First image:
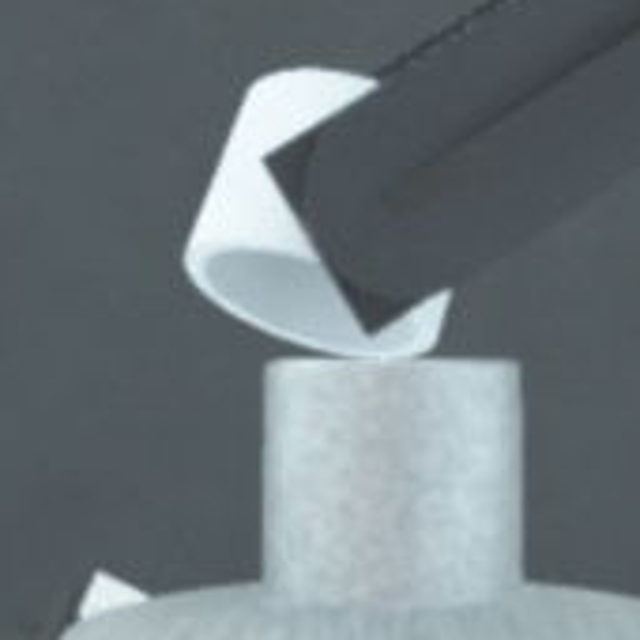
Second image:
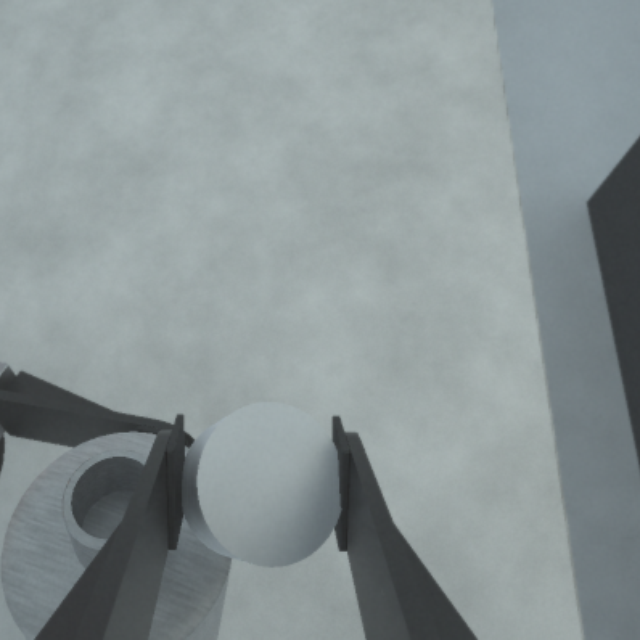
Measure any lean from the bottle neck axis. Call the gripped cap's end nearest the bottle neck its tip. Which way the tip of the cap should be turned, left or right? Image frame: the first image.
It should be turned to the right.
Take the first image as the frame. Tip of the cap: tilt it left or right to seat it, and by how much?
Right by 17°
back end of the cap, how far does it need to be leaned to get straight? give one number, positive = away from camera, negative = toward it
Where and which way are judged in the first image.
-17°
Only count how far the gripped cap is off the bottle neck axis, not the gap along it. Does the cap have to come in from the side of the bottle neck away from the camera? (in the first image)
Yes
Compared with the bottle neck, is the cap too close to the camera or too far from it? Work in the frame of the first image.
Too far
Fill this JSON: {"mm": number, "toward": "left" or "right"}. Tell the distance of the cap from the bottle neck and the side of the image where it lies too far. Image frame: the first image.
{"mm": 8, "toward": "left"}
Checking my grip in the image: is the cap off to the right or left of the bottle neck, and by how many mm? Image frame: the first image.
Left, 8 mm
